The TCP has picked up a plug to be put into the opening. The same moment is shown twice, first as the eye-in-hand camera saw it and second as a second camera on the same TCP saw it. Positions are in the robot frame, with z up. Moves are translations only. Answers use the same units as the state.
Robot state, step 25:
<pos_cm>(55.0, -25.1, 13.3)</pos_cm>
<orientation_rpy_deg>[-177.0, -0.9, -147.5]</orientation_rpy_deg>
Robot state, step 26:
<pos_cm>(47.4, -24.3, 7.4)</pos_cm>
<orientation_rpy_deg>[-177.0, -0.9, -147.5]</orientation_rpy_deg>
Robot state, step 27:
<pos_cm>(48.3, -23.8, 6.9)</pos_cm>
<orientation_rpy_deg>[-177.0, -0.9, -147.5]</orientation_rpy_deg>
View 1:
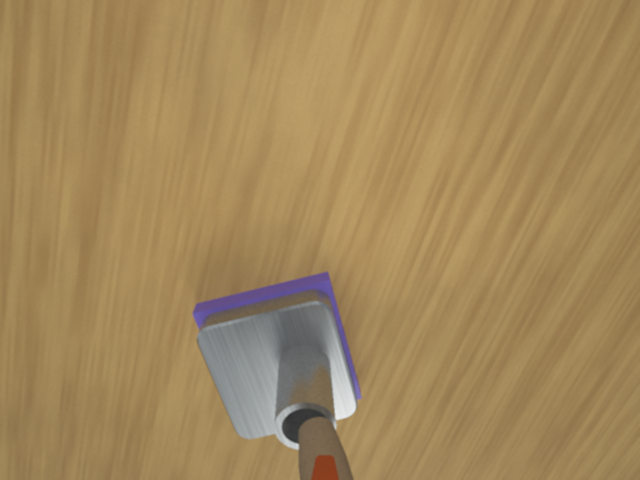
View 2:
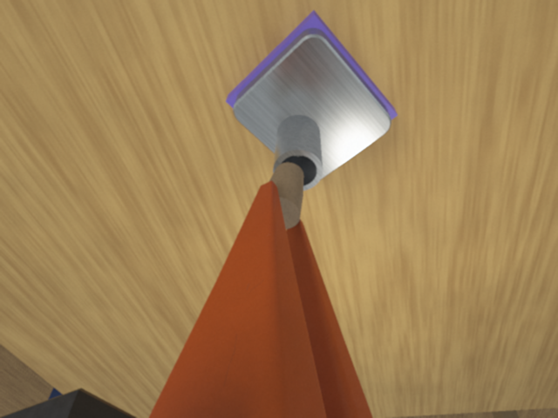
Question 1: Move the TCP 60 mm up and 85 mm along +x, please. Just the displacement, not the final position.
(8.5, 0.0, 6.0)
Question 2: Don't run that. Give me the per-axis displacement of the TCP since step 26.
(0.9, 0.5, -0.5)
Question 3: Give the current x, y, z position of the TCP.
(48.3, -23.8, 6.9)
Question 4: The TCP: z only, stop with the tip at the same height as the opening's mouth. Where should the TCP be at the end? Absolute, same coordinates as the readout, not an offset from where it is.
(48.3, -23.8, 6.8)
